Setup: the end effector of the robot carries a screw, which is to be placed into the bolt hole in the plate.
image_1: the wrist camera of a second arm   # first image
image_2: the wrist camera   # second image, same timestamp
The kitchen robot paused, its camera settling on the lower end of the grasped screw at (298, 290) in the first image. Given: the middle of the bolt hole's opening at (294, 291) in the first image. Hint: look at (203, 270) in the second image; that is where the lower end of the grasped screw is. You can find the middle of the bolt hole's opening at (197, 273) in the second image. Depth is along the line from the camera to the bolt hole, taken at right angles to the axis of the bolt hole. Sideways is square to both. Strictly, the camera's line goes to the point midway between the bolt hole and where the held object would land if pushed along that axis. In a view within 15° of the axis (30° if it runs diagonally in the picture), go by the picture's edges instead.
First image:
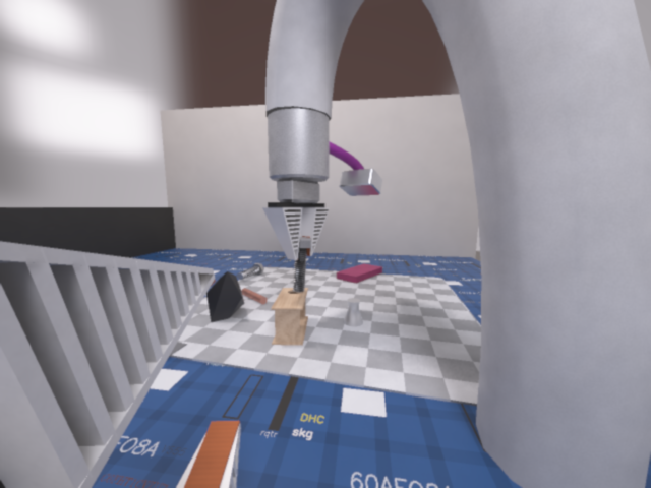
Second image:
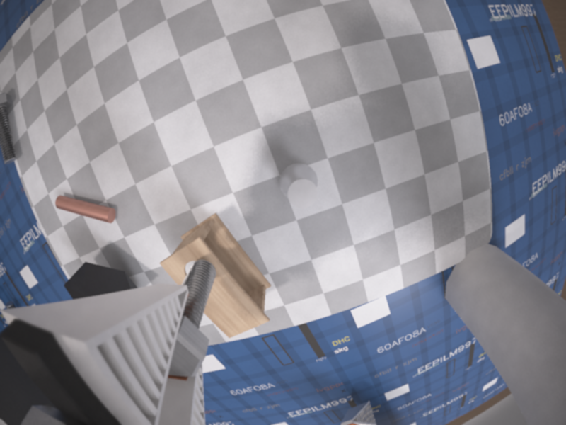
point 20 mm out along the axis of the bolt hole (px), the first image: (294, 277)
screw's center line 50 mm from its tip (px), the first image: (300, 253)
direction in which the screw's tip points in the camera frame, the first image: [-0.07, 0.99, 0.13]
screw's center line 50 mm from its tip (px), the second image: (181, 325)
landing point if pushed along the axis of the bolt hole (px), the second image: (204, 269)
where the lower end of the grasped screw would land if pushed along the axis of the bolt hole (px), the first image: (298, 291)
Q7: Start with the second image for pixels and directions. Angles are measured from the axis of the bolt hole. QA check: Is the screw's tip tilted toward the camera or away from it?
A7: The tip is tilted 4° away from the camera.
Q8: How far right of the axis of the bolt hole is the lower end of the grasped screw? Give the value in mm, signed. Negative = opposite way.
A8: +3
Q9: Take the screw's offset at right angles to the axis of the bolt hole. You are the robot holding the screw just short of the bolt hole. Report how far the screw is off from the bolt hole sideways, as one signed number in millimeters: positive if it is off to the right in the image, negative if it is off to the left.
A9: +3 mm
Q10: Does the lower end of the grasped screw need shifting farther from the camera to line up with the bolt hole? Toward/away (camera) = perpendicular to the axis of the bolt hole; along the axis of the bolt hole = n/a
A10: yes
